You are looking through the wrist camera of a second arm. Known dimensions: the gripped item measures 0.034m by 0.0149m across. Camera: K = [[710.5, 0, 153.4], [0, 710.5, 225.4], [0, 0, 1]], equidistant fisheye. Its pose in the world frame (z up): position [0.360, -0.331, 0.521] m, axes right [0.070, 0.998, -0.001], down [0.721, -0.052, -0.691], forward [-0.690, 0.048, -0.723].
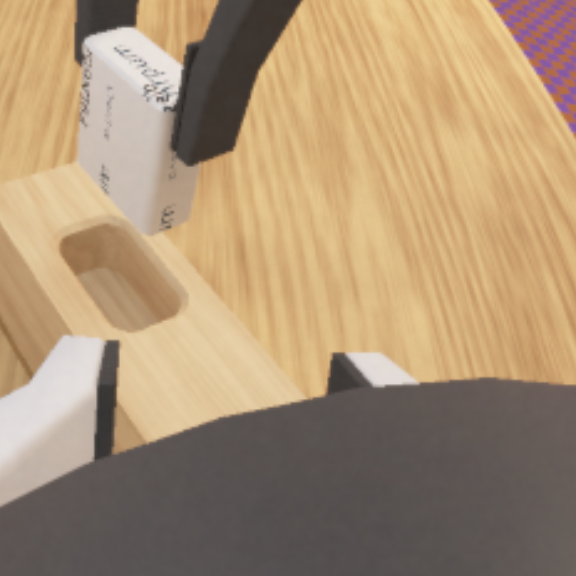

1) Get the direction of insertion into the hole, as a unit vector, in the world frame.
[0.06, -0.11, -0.99]
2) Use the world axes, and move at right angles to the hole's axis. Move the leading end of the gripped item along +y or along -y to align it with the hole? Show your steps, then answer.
Move right ≈ -1.3 mm, along [0.12, 0.99, -0.10]
Move to the far side ≈ 1.1 mm, along [-0.99, 0.11, -0.07]
y: -1.3 × 0.99 + 1.1 × 0.11 = -1.2 mm
=> -y
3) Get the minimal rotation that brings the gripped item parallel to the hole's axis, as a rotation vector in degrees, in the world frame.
[0, -2, 0]
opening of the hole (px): [118, 269]
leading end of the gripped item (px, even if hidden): [131, 189]
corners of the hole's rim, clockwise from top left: [50, 235], [116, 214], [191, 305], [120, 334]
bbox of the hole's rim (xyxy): [50, 214, 191, 334]
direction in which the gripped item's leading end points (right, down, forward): [-0.11, 0.71, 0.70]
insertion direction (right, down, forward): [-0.11, 0.73, 0.67]
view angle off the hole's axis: 44 degrees
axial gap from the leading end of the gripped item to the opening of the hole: 30.9 mm
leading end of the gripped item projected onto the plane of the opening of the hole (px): [122, 272]
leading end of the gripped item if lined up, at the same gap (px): [126, 186]
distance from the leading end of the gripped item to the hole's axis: 1.7 mm
